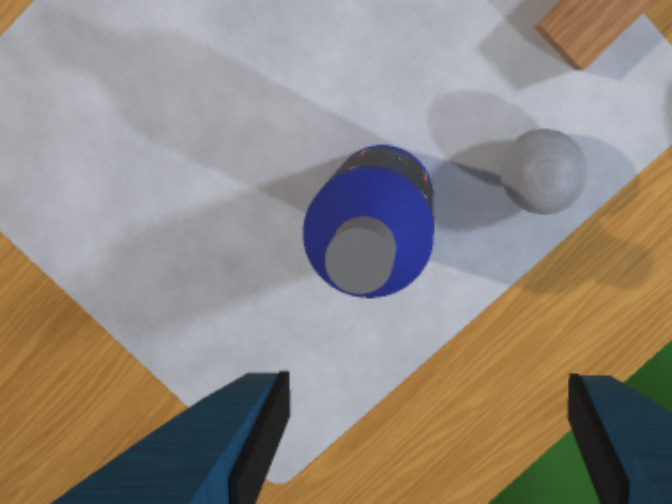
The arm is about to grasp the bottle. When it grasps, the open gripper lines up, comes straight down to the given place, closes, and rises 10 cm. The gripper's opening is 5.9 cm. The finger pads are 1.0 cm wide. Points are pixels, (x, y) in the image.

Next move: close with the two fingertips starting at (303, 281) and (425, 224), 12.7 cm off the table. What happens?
It's held firmly, and lifts cleanly.
